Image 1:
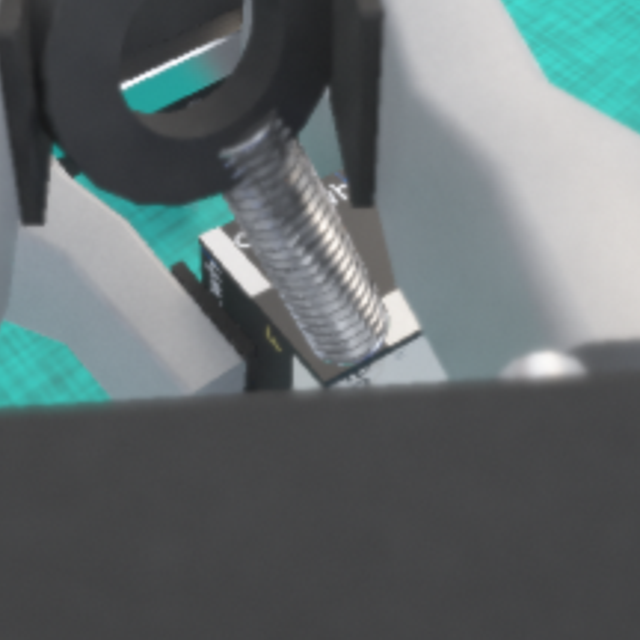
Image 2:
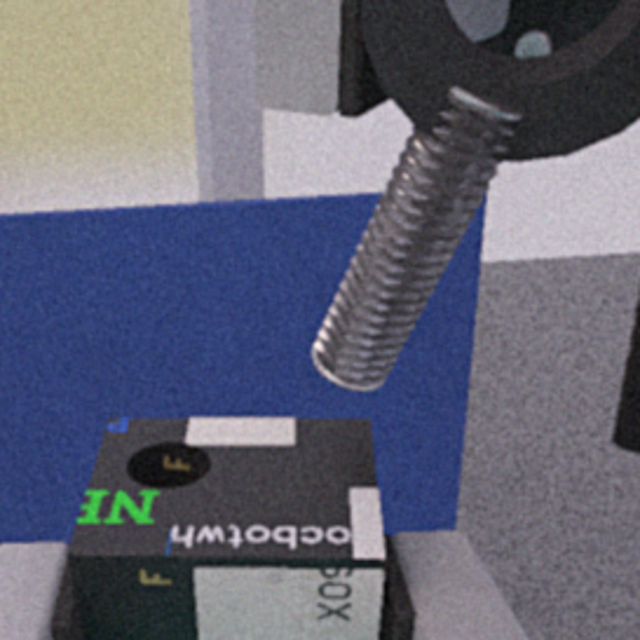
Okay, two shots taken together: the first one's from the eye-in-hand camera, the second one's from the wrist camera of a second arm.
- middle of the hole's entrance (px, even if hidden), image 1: [425, 241]
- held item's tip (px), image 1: [350, 330]
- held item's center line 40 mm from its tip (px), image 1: [212, 80]
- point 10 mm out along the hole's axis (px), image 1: [430, 184]
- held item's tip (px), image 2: [347, 366]
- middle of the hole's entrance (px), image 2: [168, 464]
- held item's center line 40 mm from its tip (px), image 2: [515, 27]
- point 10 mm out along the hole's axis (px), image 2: [162, 390]
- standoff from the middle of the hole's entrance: 7.1 mm
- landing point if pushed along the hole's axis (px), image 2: [345, 416]
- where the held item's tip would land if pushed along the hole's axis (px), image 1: [348, 372]
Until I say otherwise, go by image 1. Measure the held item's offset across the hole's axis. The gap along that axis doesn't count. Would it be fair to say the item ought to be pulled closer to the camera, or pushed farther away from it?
pushed
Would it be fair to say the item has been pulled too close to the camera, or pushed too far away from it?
pulled
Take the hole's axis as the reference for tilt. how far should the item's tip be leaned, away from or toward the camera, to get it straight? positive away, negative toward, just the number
-6°
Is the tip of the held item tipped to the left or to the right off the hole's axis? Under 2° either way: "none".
right
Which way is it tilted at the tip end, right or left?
right
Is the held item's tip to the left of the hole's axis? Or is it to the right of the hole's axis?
left
